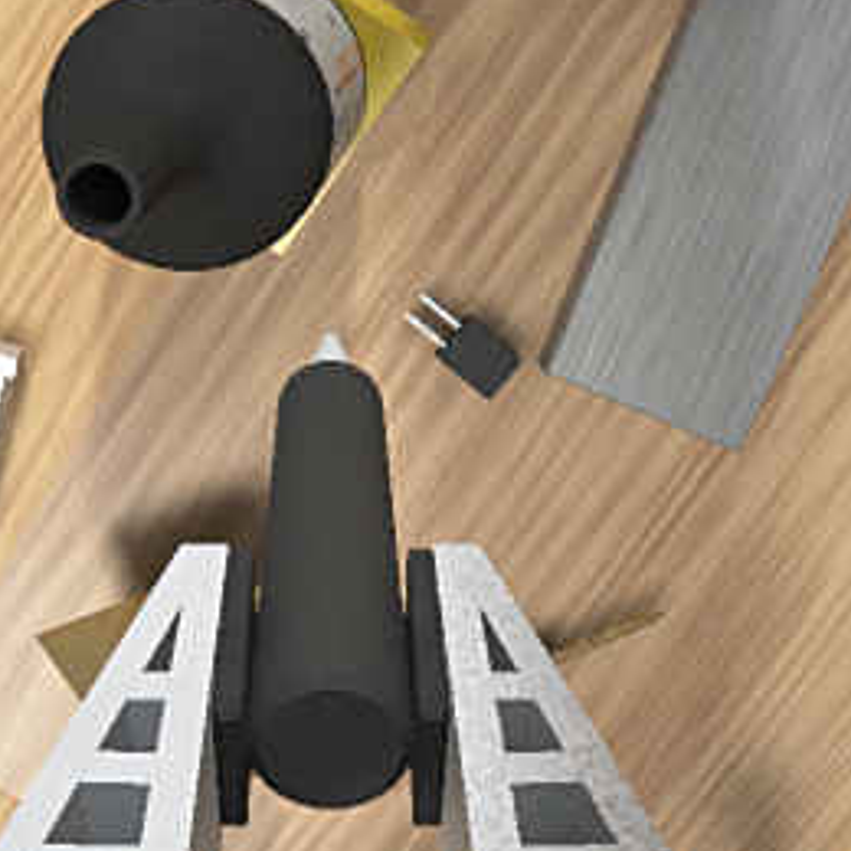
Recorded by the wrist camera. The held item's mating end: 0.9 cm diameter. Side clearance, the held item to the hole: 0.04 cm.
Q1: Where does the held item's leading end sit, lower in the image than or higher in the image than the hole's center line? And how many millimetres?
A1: lower, 18 mm
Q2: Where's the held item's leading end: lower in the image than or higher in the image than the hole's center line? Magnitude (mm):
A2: lower, 18 mm
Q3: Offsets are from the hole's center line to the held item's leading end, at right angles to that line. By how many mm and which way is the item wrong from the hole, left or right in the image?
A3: 34 mm right
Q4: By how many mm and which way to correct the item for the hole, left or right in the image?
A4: 34 mm left
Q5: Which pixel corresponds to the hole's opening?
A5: x=98, y=197
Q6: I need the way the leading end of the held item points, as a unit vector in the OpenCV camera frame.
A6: [0.00, -0.45, 0.89]
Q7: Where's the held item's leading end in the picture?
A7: x=330, y=339
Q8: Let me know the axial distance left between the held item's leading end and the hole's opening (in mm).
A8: 6 mm
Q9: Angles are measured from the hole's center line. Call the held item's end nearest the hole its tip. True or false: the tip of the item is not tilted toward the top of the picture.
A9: True
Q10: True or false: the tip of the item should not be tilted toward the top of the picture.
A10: False
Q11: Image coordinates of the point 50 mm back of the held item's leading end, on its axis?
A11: x=330, y=488
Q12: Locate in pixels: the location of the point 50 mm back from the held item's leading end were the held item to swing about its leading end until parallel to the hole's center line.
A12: x=260, y=499
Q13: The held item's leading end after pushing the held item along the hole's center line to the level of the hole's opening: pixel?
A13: x=336, y=325
